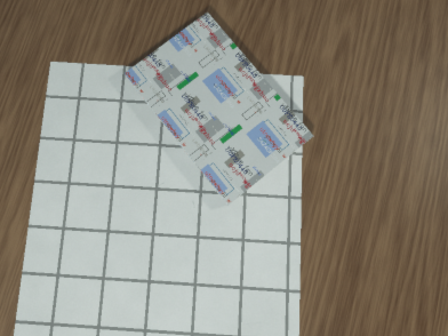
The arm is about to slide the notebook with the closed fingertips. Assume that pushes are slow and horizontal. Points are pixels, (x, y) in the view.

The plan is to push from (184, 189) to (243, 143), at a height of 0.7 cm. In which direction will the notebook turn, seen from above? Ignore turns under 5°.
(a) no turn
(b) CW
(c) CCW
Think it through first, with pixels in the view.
In the view, it goes mostly right.
The center of mass is at (217, 105).
The push's line passes below the center of mass.
Pushing right, below the center of mass, turns it counterclockwise.
Answer: c
